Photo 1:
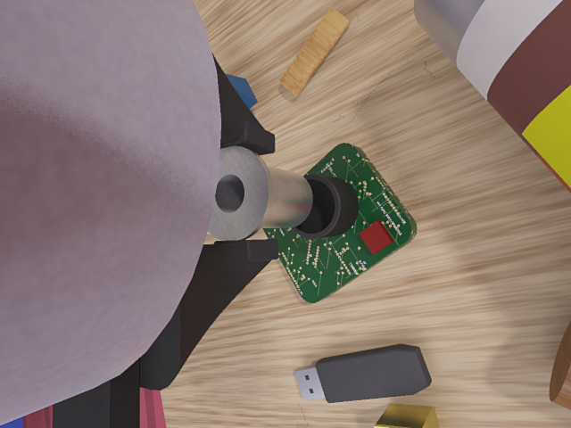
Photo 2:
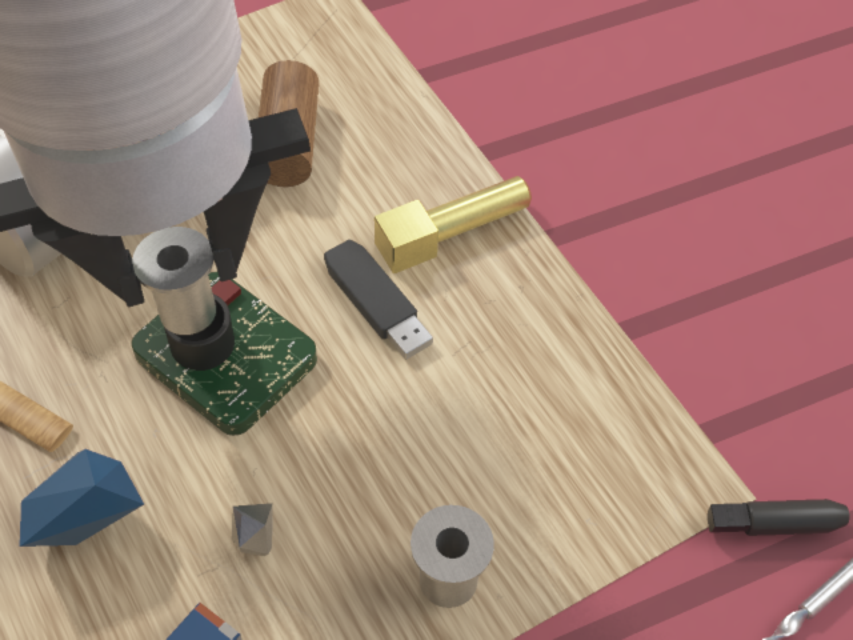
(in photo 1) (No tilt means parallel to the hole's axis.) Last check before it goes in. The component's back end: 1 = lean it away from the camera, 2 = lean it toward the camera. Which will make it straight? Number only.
1
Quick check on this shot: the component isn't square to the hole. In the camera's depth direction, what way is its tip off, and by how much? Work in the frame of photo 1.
Away from the camera, 2°
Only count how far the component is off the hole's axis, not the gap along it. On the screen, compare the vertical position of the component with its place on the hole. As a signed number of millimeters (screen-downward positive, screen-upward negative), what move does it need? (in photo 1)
+2.0 mm
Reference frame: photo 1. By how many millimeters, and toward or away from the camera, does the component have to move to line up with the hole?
3.4 mm toward the camera.
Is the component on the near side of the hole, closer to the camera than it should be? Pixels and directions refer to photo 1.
No
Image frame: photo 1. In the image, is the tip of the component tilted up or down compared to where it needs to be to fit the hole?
down
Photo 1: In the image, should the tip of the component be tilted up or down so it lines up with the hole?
up
